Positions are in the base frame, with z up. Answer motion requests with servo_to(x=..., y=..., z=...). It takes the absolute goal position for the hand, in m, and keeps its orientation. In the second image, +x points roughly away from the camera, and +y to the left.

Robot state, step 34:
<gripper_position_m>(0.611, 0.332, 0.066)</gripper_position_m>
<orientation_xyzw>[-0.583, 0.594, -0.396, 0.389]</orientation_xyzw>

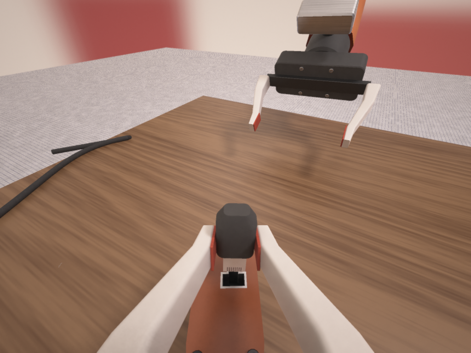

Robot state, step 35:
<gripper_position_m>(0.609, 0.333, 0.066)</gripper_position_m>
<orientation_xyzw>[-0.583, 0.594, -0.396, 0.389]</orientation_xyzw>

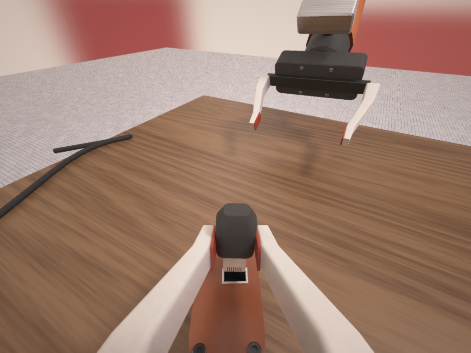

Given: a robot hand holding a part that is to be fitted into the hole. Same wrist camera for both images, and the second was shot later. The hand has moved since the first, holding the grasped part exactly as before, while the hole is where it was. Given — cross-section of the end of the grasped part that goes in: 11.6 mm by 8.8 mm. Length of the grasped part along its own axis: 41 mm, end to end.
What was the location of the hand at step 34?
(0.611, 0.332, 0.066)

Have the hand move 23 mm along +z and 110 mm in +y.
servo_to(x=0.609, y=0.443, z=0.089)
